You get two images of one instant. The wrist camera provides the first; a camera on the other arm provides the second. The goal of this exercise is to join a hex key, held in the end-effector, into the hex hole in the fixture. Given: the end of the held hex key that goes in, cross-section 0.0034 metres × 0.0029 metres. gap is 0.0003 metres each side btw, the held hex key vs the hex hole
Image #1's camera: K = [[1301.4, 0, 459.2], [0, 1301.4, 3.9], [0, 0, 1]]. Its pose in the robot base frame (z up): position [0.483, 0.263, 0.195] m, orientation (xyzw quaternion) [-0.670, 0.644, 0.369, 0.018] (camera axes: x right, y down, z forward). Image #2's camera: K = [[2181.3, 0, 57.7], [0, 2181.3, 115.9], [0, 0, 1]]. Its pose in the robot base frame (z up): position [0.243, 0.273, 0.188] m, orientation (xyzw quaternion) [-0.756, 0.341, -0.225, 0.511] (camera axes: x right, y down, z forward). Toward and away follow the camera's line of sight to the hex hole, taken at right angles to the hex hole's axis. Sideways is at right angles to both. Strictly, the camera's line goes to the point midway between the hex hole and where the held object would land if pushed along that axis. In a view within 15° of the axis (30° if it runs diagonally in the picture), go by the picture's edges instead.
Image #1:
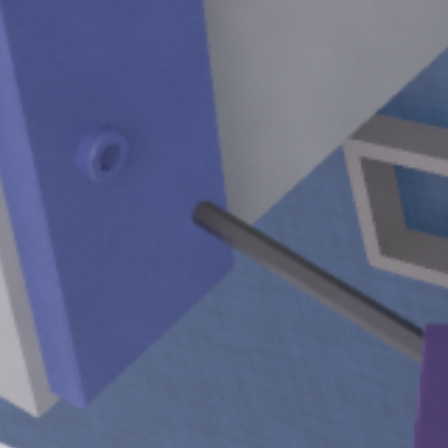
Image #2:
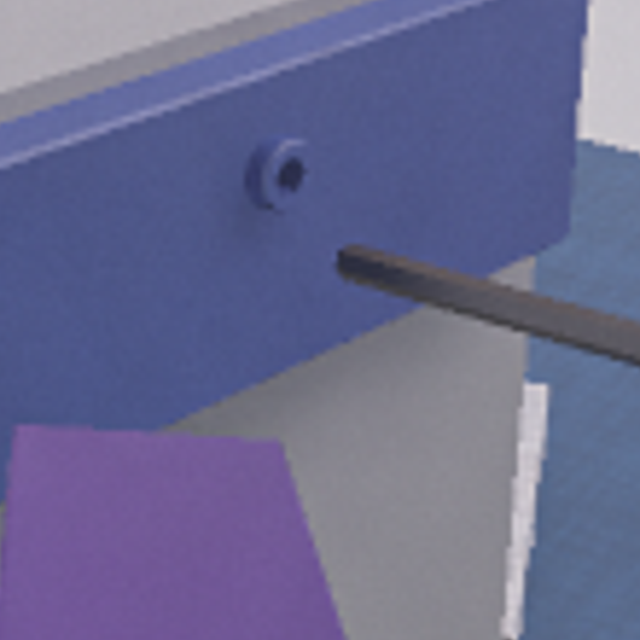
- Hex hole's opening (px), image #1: (110, 156)
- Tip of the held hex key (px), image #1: (200, 211)
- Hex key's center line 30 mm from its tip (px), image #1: (379, 321)
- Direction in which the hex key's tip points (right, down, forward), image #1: [-0.79, -0.33, 0.52]
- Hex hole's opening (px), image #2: (290, 177)
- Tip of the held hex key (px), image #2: (346, 261)
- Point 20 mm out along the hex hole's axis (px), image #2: (461, 246)
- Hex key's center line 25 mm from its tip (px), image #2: (584, 328)
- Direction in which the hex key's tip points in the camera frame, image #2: [-0.65, -0.16, 0.74]
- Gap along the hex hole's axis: 12 mm
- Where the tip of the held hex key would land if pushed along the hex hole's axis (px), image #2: (247, 218)
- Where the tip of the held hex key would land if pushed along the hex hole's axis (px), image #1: (129, 179)

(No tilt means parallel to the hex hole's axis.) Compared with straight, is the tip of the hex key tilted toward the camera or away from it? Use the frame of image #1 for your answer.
The tip is tilted 4.4° away from the camera.

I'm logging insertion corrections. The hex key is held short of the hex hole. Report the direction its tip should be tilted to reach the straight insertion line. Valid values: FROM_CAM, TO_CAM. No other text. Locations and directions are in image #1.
TO_CAM

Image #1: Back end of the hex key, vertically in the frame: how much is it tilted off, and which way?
5.6°, down

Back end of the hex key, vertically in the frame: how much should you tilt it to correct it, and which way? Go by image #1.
5.6°, up

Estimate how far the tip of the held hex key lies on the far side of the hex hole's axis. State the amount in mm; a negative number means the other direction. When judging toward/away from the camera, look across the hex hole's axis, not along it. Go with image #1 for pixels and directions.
6

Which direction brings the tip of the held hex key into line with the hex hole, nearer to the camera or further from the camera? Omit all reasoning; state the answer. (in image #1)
Nearer

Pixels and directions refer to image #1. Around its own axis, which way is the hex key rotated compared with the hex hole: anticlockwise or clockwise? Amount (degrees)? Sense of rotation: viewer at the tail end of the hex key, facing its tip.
Unclear from this view: probably between 14.0° clockwise and 25.0° anticlockwise. A closer look or another angle would help.

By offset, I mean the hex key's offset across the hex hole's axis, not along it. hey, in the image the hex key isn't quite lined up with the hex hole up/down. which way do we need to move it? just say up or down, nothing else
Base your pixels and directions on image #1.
up

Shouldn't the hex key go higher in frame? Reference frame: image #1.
Yes

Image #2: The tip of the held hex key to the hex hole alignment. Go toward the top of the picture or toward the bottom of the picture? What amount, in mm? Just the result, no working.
Up, 5 mm

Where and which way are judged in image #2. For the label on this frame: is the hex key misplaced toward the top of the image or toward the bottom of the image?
Bottom
